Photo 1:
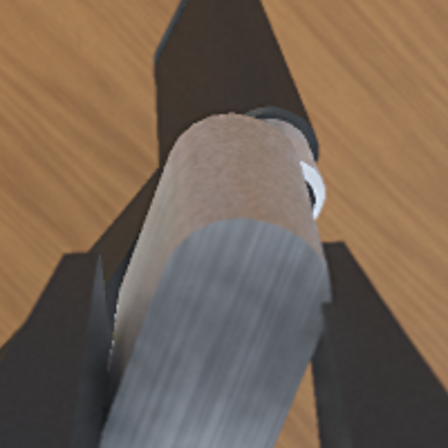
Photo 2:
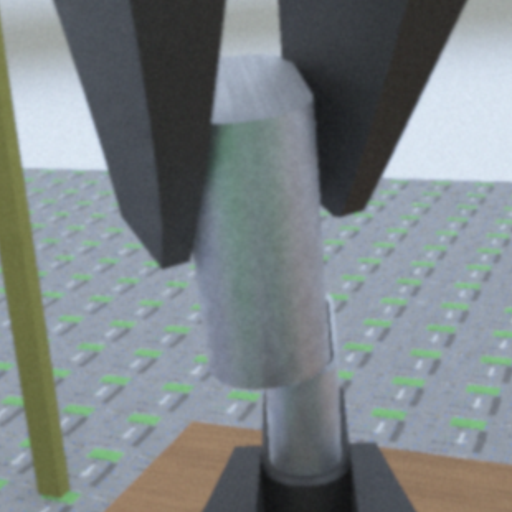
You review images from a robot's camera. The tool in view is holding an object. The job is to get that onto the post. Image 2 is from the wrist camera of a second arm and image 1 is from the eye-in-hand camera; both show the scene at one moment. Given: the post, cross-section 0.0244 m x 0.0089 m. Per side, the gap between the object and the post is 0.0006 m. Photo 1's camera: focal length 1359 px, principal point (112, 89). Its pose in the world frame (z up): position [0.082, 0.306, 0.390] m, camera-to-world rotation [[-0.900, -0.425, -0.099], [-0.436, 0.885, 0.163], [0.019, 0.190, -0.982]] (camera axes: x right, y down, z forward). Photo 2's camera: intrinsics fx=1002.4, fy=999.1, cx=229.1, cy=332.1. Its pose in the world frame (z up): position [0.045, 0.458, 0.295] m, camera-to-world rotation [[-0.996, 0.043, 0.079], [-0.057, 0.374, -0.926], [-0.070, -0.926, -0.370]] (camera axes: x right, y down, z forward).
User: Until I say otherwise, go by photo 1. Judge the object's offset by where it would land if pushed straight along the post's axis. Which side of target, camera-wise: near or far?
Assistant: Near.
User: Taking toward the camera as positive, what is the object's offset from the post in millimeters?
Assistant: 2 mm
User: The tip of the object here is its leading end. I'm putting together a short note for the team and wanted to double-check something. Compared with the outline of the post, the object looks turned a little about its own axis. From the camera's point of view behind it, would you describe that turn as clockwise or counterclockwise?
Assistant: Counterclockwise
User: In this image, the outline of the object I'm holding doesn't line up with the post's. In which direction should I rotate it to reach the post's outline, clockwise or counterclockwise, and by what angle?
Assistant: Clockwise, 7°.
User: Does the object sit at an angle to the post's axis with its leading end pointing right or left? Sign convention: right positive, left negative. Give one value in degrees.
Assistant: 2
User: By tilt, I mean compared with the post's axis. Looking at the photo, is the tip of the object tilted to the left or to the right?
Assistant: To the right.
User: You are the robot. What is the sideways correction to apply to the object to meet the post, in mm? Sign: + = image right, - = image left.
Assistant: +4 mm
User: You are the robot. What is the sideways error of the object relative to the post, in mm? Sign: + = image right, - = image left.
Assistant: -4 mm
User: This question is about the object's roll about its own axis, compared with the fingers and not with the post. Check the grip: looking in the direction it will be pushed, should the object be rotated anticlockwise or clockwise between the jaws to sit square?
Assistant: It should be rotated anticlockwise between the jaws.
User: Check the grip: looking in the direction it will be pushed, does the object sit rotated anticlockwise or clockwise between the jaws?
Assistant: It sits rotated clockwise between the jaws.
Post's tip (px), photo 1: (249, 256)
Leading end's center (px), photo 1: (208, 242)
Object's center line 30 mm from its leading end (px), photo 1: (212, 371)
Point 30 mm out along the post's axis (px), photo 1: (275, 389)
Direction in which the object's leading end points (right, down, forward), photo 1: [0.06, -0.27, 0.96]
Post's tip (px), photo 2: (300, 329)
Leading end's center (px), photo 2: (261, 329)
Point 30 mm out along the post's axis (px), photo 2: (289, 94)
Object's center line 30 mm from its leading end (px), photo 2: (237, 95)
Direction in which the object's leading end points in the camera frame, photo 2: [0.11, 0.88, 0.46]
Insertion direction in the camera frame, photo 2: [0.07, 0.89, 0.46]
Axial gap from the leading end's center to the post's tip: 0 mm
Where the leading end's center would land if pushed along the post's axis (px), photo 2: (262, 332)
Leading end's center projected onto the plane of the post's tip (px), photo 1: (207, 241)
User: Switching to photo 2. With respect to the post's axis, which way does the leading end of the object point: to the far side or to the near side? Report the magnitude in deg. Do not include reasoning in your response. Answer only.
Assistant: Far side, 1 deg
